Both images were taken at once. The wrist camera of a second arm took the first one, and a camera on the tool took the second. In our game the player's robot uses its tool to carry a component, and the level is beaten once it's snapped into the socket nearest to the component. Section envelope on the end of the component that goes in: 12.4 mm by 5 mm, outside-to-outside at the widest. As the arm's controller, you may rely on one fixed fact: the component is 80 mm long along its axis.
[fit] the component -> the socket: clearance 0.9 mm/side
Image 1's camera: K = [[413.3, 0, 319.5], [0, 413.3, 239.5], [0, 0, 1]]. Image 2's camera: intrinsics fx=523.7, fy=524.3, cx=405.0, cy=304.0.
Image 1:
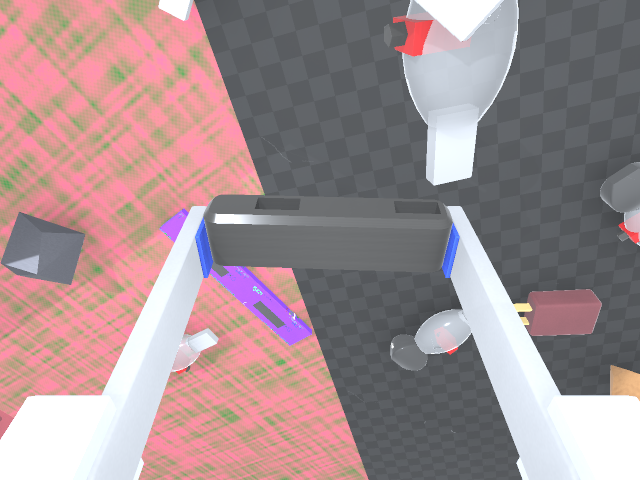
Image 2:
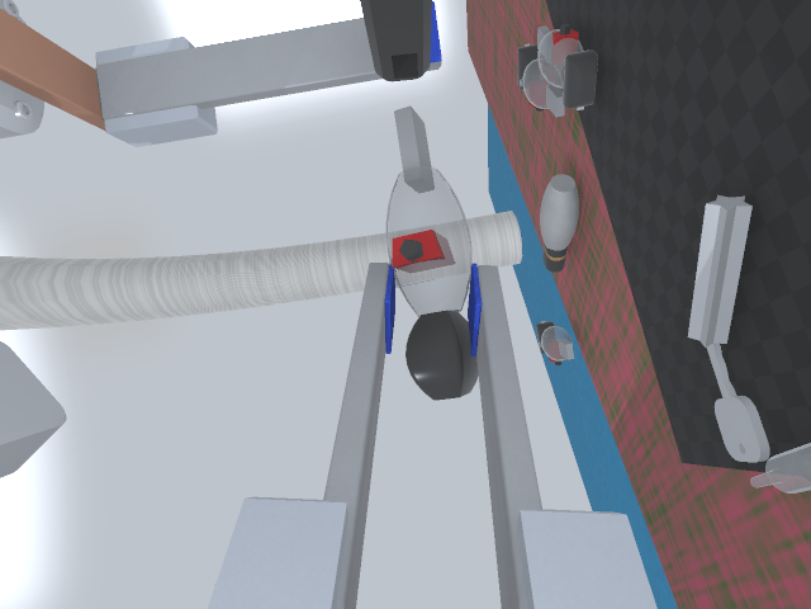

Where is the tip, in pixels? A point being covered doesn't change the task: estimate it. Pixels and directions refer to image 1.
(448,178)

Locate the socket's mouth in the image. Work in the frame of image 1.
(416,207)

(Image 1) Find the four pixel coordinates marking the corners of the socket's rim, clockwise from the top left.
(393,201), (437,202), (441,214), (395,212)

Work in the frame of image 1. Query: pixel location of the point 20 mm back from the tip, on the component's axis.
(453,112)

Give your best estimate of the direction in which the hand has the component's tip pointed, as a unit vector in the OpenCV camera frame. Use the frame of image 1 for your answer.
[0.11, 0.82, 0.56]

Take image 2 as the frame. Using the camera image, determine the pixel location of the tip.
(409,116)

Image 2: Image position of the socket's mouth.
(405,66)

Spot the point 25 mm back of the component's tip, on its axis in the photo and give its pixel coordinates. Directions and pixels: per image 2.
(422,200)

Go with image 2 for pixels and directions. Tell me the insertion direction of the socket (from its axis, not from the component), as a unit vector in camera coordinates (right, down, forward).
[-0.09, -1.00, 0.00]

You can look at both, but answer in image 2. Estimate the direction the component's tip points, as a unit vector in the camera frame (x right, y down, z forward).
[-0.15, -0.98, 0.11]

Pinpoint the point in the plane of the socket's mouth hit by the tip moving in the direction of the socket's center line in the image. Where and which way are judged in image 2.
(406,78)

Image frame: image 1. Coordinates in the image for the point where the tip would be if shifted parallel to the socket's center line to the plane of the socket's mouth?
(441,208)

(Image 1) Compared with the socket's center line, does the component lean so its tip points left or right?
Right

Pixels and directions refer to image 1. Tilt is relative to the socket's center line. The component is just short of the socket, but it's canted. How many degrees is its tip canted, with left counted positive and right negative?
-7°

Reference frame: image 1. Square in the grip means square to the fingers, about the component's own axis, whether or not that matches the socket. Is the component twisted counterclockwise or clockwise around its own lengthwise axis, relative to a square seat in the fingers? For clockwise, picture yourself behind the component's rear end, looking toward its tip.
Counterclockwise

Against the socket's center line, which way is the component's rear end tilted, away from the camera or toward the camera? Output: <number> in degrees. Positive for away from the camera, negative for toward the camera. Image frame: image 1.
2

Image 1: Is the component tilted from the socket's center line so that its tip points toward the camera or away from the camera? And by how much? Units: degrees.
Toward, 2°

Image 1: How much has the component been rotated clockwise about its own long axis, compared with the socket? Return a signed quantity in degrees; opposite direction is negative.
-17

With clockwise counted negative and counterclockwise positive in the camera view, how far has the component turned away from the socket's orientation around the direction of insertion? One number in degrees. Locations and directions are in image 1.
+17°
